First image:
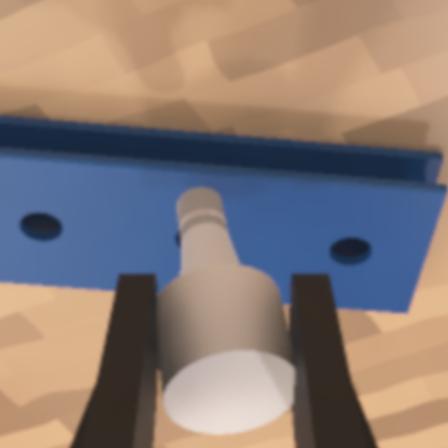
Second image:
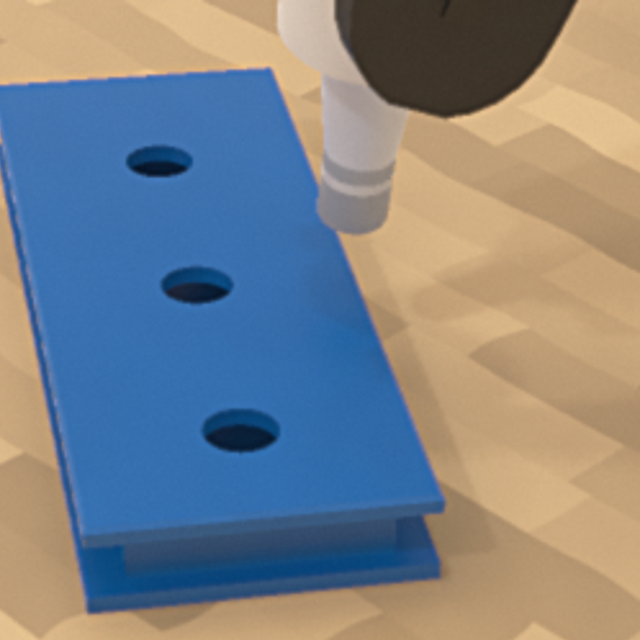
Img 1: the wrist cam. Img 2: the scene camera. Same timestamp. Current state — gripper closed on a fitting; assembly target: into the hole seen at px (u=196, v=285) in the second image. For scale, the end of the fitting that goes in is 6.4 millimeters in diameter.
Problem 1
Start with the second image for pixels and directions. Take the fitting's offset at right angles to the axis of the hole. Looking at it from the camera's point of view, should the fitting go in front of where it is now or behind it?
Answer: front
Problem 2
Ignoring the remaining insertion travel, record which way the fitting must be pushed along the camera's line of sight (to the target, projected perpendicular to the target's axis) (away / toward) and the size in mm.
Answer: Toward, 3.2 mm
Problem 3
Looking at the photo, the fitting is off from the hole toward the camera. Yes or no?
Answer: No
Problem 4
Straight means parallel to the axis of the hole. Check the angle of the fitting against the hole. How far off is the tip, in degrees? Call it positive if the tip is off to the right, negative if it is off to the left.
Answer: -4.1°
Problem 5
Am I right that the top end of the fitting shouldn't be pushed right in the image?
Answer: Yes
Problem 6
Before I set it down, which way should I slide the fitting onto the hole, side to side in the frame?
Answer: Left
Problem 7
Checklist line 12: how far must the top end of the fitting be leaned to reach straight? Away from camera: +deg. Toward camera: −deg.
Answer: 8.5°
